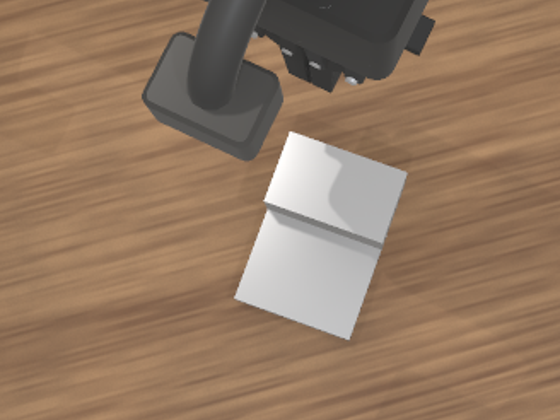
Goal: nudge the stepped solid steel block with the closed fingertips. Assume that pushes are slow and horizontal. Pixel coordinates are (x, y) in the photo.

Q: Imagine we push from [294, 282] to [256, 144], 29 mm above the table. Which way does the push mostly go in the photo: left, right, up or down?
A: up

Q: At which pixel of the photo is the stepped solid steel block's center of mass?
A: [328, 215]

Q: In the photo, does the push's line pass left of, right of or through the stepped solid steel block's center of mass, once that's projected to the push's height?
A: Left of it

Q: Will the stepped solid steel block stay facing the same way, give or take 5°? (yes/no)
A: no
